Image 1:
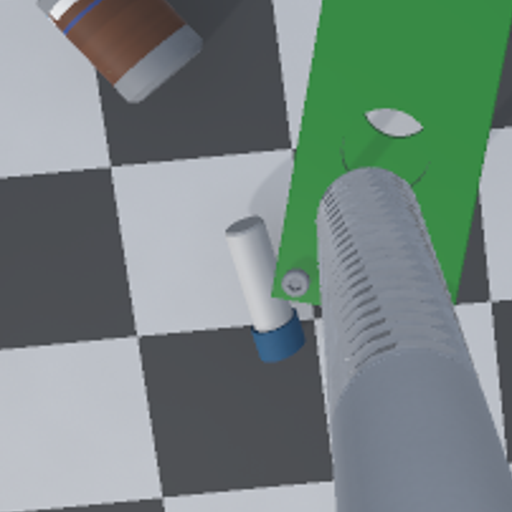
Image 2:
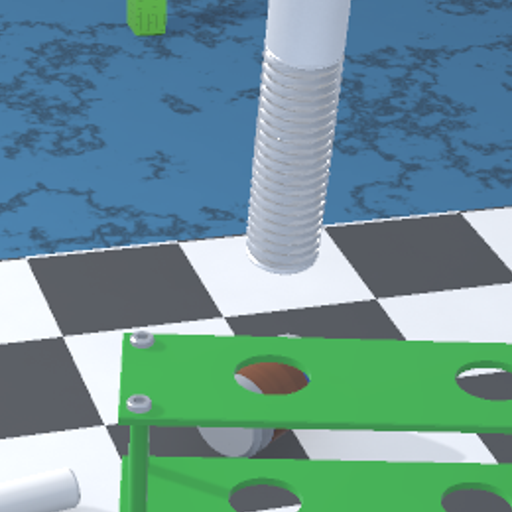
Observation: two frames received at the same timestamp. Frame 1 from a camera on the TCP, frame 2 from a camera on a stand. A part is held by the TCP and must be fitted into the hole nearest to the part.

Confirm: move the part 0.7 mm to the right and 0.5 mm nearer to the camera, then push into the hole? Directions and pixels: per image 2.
Not yet. That move goes the wrong way. Tilt the part's back end 2 degrees to the left and 11 degrees further from the camera, pivoting on its tip. Move the part 0.7 mm to the left and 0.5 mm nearer to the camera. Then push it straight in.
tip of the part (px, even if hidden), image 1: (367,213)
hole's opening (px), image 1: (386,152)
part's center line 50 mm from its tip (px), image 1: (396,357)
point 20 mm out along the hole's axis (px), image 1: (377,183)
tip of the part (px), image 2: (281,252)
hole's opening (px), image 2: (272,374)
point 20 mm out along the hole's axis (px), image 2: (275,311)
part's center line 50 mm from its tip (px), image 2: (299,95)
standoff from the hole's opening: 37.6 mm
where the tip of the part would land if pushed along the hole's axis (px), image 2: (274,373)
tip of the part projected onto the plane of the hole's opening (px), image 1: (384,148)
